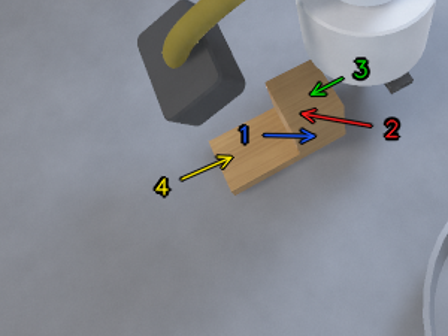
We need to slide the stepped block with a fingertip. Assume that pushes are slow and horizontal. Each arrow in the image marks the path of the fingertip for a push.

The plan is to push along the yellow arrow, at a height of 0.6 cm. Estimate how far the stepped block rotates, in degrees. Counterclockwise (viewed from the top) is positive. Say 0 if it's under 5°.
0
